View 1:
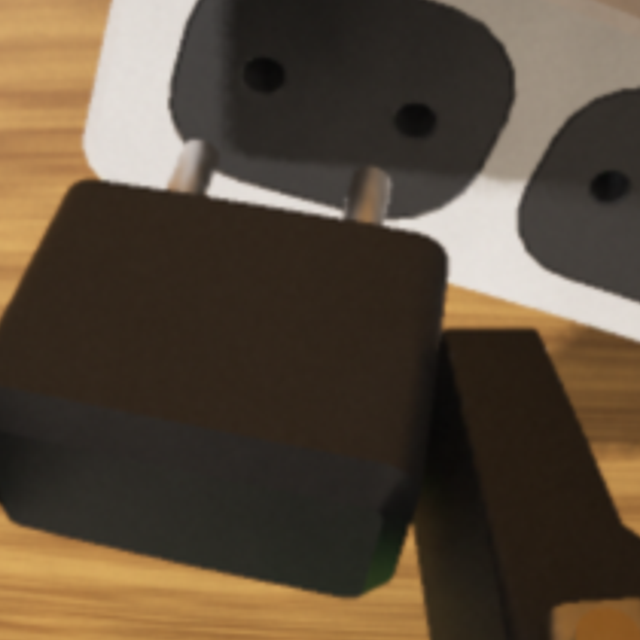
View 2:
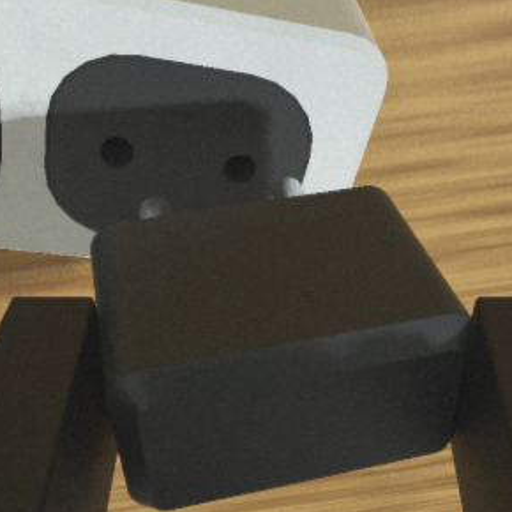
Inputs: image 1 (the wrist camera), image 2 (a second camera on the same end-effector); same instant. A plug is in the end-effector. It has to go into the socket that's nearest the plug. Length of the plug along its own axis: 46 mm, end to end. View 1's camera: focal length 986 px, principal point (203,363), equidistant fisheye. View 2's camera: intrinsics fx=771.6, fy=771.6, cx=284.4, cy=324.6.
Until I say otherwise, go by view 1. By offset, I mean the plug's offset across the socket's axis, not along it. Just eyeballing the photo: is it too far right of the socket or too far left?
It's too far left.

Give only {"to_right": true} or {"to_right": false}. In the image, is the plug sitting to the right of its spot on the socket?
{"to_right": false}

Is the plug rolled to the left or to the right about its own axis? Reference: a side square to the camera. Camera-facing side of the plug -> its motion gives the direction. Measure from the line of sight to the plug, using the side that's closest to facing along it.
Left

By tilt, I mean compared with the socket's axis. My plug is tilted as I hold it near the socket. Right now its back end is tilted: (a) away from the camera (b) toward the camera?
a

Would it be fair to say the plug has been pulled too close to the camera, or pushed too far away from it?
pushed

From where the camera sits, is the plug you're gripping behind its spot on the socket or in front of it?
Behind

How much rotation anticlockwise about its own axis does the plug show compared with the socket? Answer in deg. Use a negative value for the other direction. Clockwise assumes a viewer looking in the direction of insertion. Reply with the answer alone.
13.7

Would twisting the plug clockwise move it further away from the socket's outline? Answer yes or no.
No

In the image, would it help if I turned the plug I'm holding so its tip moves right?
No

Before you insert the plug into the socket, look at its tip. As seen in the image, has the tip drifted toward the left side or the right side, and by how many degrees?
The right side, 7.5 degrees
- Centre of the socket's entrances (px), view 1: (340,99)
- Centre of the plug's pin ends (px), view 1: (286,165)
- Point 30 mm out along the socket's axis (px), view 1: (335,264)
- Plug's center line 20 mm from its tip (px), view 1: (246,294)
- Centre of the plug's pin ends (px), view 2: (221,198)
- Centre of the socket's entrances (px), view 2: (179,161)
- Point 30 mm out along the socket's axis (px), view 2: (185,290)
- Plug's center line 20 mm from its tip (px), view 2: (251,281)
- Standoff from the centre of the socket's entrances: 12.5 mm
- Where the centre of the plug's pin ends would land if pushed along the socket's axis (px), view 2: (216,151)
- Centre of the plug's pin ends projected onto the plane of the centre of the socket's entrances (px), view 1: (292,105)
